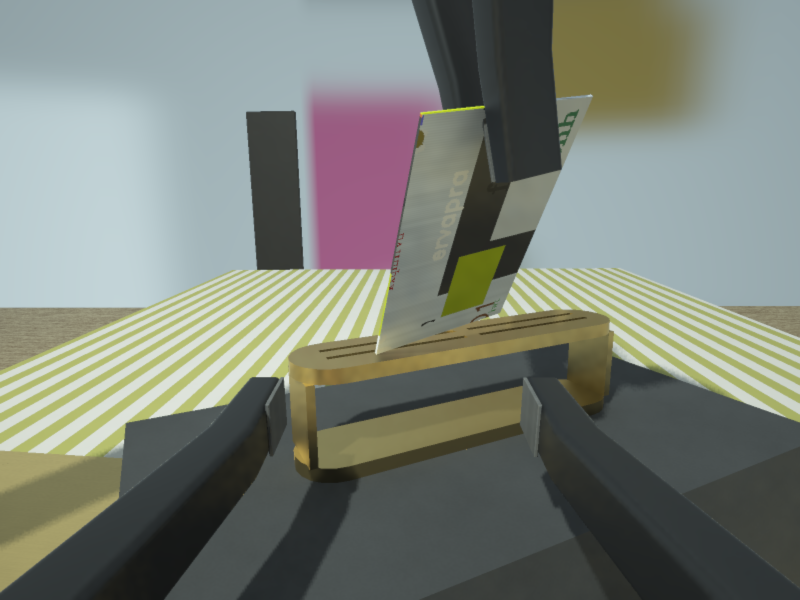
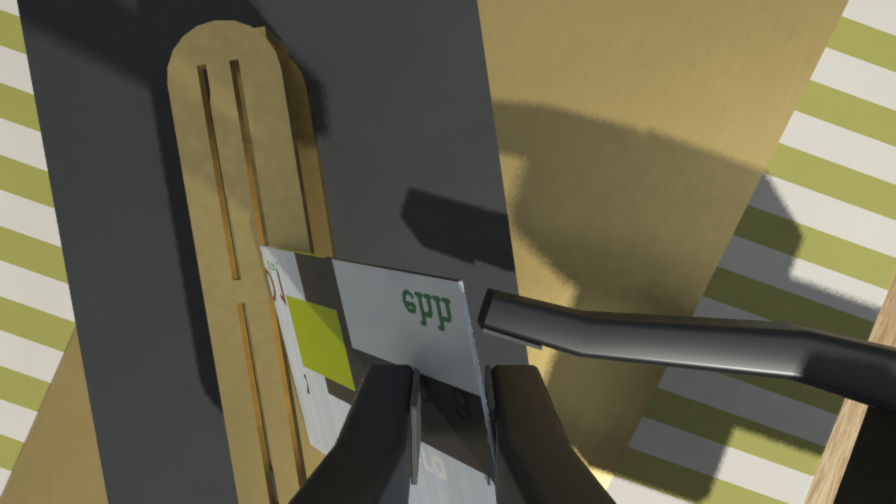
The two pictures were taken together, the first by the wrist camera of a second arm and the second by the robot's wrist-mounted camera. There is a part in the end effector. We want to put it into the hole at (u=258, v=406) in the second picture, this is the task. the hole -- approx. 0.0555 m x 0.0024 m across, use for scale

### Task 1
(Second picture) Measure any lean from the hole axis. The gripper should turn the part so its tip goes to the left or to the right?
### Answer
So the tip goes to the right.
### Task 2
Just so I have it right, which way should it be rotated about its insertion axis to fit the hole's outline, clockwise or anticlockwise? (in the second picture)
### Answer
Clockwise
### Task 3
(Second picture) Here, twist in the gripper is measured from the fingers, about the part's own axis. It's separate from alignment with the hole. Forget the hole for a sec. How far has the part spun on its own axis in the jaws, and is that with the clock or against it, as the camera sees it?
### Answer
14 degrees against the clock
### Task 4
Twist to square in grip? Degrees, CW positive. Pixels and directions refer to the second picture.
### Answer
+14°
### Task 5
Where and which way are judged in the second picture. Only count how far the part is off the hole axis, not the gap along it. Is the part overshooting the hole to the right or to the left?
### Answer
right
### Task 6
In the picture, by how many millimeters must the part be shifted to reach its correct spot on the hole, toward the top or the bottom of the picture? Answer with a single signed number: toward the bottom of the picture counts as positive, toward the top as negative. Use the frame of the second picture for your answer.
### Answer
+16.6 mm
